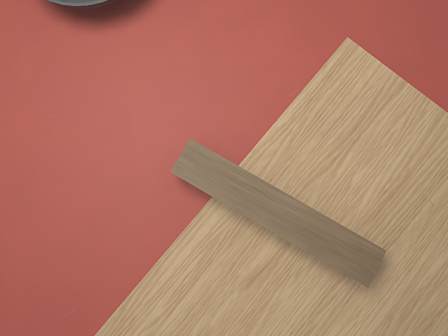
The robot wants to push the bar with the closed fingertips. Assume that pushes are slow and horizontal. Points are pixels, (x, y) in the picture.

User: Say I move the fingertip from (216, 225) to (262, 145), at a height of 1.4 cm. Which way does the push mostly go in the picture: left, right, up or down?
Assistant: up

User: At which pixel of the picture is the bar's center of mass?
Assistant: (274, 210)

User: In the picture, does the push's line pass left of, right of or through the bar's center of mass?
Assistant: Left of it

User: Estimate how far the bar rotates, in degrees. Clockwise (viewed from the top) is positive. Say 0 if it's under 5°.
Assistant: 39
